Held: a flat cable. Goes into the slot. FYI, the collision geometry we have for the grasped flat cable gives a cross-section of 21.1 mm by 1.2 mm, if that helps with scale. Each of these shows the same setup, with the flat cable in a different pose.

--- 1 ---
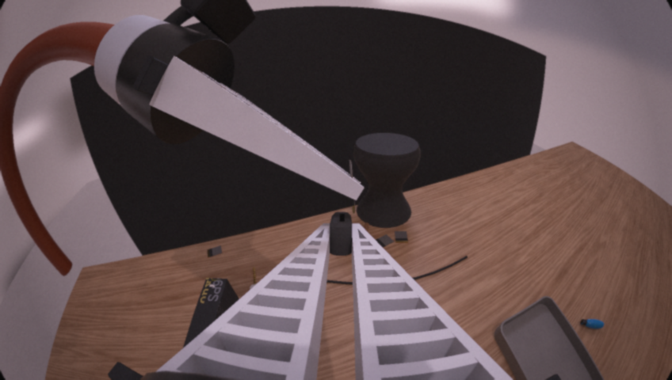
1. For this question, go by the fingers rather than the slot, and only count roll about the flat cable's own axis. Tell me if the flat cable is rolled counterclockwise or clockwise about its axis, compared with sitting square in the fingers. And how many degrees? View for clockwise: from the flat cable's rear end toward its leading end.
Clockwise, 2.7°

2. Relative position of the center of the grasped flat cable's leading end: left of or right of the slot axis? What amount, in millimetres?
Right, 6.7 mm

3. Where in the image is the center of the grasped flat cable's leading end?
(354, 210)

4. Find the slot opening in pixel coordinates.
(342, 216)

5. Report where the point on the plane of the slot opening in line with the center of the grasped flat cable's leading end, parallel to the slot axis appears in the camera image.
(353, 216)

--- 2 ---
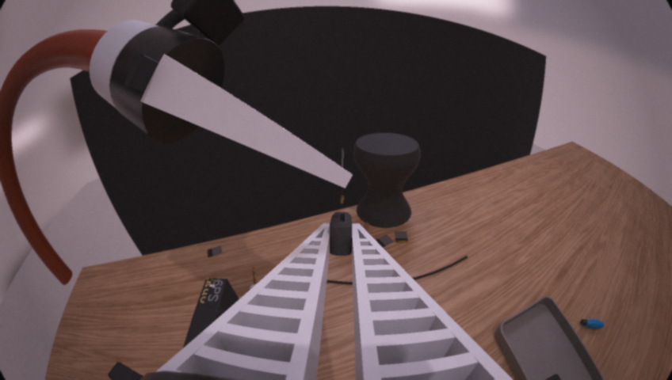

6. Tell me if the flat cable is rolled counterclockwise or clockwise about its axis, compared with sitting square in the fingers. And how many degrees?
0.0°

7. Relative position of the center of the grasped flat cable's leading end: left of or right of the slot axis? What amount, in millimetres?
0.0 mm

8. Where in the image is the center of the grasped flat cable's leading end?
(342, 200)

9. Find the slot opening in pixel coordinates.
(342, 216)

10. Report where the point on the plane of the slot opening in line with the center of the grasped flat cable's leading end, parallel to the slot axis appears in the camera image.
(342, 216)

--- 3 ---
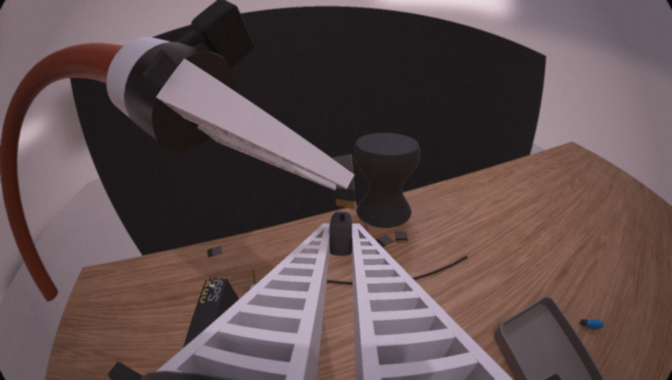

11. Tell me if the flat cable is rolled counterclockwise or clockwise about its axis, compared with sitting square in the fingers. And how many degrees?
Counterclockwise, 26.4°

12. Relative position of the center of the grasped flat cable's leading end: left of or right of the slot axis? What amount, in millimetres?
Right, 2.0 mm

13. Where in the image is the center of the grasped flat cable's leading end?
(345, 207)

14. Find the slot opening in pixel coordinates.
(342, 216)

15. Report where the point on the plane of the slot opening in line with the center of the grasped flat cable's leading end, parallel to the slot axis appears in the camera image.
(345, 218)

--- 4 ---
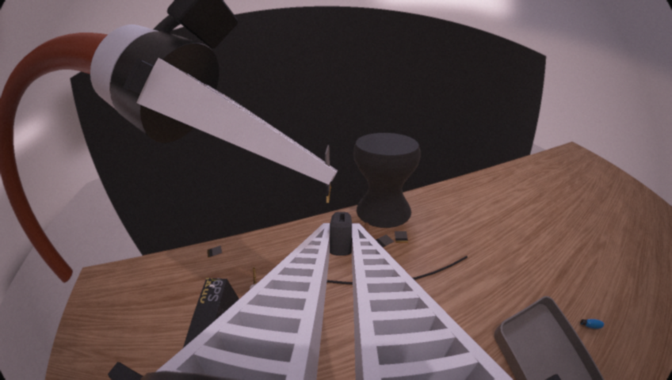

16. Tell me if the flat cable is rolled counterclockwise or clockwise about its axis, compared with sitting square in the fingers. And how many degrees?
Clockwise, 0.2°

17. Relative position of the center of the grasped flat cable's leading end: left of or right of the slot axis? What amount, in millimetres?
Left, 7.8 mm

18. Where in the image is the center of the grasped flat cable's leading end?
(328, 194)

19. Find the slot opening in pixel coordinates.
(342, 216)

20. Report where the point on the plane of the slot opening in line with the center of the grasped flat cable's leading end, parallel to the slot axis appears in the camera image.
(328, 213)

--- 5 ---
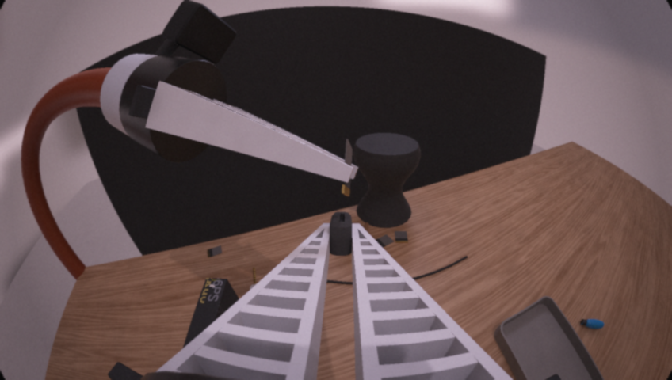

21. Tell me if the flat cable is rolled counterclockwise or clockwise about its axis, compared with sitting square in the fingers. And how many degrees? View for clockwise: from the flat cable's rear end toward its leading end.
Clockwise, 1.4°

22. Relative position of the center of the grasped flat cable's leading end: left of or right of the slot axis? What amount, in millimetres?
Right, 2.0 mm

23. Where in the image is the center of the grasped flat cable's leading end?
(345, 194)

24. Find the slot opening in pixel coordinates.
(342, 216)

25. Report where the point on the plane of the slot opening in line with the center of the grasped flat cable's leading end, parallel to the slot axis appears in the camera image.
(345, 218)

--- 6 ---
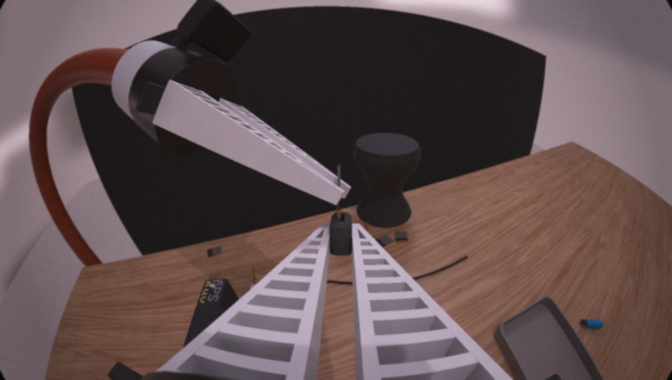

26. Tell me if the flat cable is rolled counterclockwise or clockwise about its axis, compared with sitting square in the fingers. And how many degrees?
Counterclockwise, 12.5°

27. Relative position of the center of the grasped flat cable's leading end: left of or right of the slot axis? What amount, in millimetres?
Left, 2.1 mm

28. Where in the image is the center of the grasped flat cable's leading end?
(338, 215)

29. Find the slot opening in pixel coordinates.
(342, 216)

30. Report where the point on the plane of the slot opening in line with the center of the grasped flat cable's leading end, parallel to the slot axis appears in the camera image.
(338, 216)

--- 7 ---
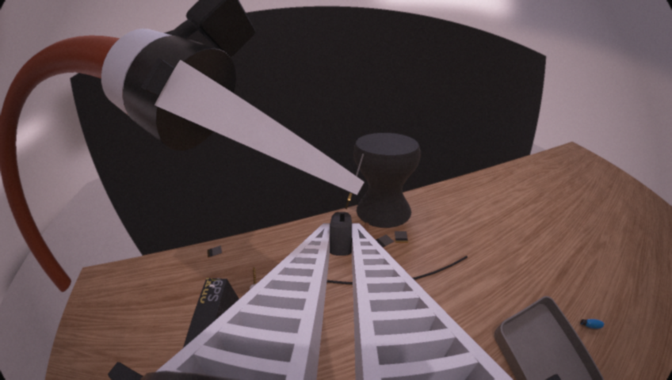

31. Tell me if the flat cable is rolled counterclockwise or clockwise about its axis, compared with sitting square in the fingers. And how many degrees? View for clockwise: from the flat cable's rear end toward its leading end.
Clockwise, 2.2°

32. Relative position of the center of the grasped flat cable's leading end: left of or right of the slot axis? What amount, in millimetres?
Right, 2.8 mm

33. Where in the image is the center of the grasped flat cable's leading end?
(347, 204)

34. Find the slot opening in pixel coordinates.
(342, 216)

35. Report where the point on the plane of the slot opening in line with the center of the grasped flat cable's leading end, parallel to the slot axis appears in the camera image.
(347, 217)

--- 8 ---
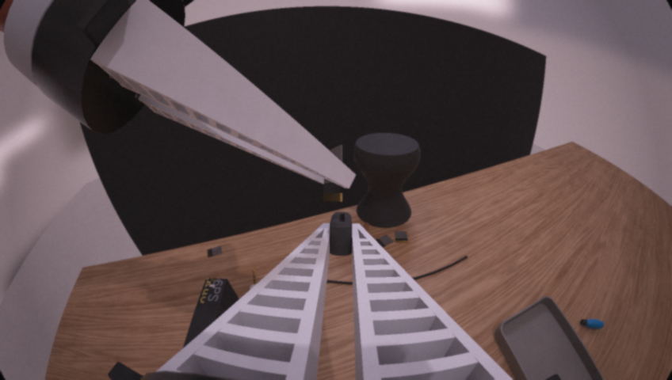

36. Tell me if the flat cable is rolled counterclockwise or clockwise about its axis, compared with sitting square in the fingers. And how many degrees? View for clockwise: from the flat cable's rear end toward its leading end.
Clockwise, 0.3°

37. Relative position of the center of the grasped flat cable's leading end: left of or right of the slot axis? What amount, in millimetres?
Left, 5.4 mm

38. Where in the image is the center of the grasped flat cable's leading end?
(332, 201)

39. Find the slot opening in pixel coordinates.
(342, 216)

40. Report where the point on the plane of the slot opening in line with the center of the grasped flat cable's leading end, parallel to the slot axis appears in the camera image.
(332, 220)
